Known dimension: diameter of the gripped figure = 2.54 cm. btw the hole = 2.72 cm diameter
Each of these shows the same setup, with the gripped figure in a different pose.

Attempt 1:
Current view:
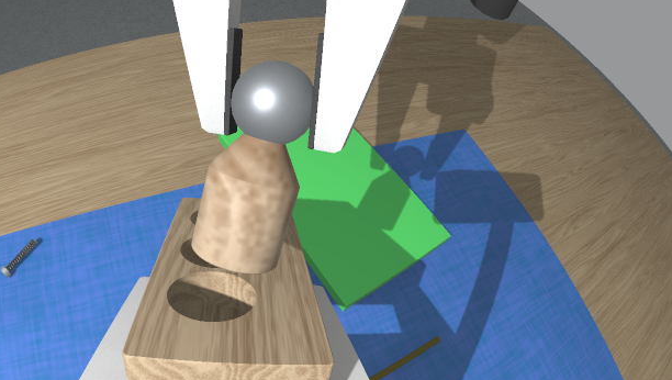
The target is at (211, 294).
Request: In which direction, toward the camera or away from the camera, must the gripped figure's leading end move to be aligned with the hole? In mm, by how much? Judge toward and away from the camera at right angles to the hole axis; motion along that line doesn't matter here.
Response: 1 mm toward
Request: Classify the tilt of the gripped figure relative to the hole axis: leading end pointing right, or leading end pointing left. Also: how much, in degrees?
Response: 11° left
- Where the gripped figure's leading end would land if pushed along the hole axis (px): (232, 293)
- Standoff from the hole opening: 14 mm

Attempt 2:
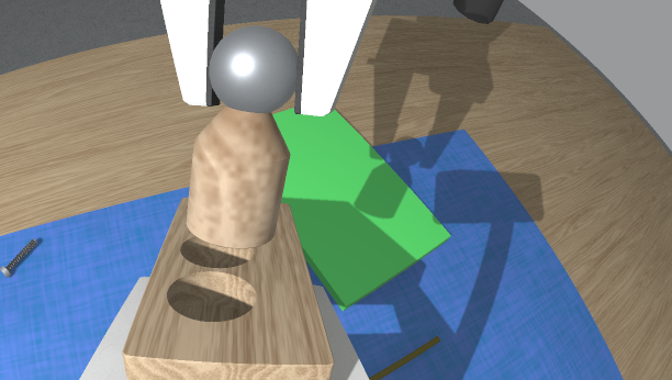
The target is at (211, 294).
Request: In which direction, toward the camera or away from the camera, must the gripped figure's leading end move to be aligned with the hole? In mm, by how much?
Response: 3 mm toward
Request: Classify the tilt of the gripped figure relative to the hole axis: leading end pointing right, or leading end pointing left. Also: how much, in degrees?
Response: 5° left
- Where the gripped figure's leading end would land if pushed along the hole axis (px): (227, 289)
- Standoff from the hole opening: 21 mm

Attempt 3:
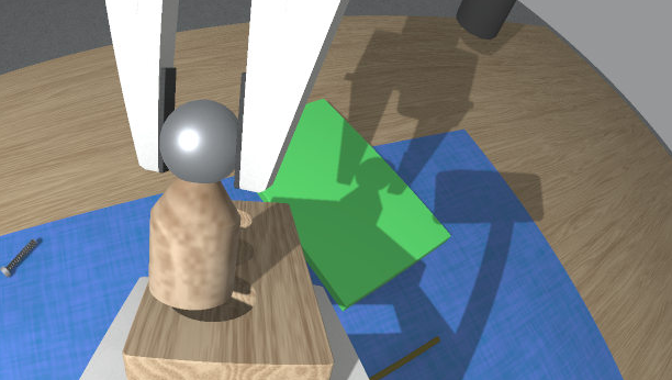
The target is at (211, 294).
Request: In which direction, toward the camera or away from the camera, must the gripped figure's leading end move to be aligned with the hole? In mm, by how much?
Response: 1 mm toward
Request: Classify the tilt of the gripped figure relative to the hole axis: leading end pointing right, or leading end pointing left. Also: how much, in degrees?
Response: 3° left
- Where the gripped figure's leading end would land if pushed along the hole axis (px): (190, 292)
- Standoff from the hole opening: 1 mm

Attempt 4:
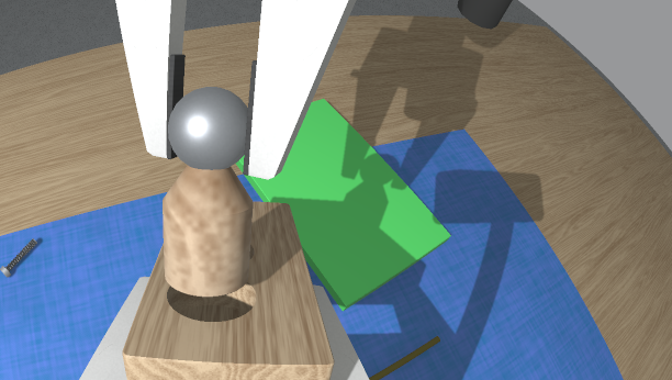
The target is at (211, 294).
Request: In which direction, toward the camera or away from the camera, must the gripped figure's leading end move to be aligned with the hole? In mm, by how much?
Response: 3 mm toward
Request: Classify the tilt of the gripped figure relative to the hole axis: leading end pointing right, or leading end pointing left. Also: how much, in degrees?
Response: 0°
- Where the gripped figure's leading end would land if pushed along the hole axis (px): (206, 288)
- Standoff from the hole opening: 5 mm

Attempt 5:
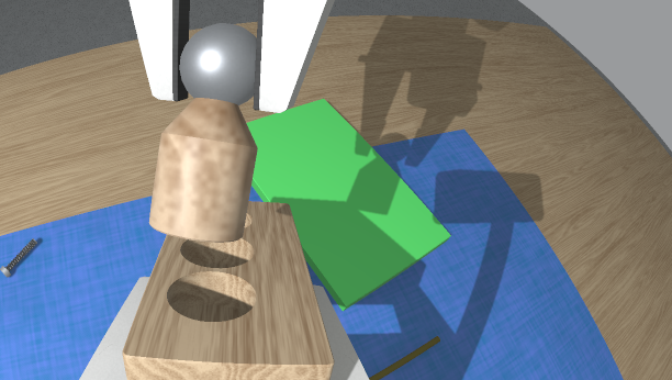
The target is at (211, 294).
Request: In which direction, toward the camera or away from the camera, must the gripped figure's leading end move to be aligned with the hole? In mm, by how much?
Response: 3 mm away
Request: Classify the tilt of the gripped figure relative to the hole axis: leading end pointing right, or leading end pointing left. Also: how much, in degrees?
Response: 7° left
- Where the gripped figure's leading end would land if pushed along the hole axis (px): (195, 300)
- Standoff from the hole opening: 23 mm

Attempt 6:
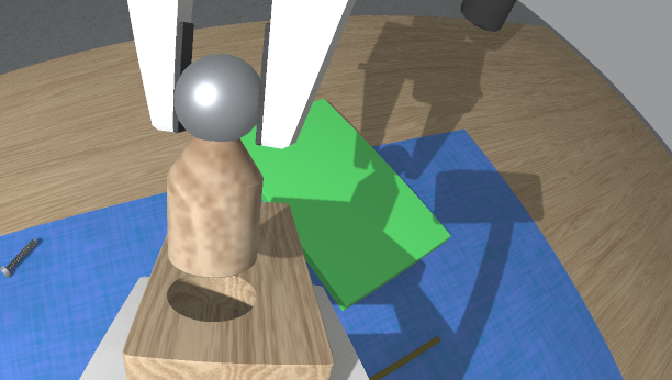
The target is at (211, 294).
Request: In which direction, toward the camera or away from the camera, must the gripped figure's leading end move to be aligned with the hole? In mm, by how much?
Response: 0 mm
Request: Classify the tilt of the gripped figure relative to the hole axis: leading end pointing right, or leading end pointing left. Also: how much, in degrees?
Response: 0°
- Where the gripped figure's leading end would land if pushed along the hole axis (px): (211, 294)
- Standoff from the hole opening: 13 mm

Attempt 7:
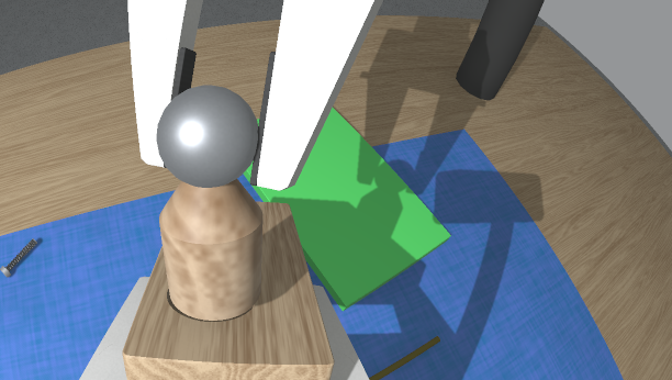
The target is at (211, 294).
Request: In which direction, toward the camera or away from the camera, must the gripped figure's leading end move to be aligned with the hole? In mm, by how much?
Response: 7 mm away
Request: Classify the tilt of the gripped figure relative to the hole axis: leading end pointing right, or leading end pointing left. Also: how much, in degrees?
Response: 4° right
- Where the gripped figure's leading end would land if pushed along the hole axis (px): (214, 308)
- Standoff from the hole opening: 7 mm

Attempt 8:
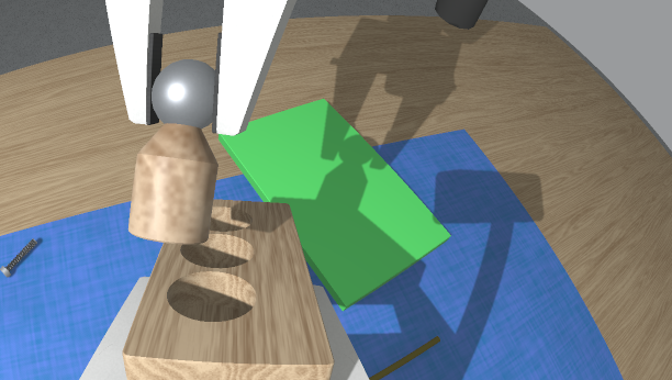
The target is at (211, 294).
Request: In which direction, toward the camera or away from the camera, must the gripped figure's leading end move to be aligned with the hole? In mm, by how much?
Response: 13 mm toward
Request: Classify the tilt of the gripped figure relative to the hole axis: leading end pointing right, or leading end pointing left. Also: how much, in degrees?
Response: 7° left
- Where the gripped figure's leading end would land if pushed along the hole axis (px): (169, 272)
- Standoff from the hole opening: 13 mm
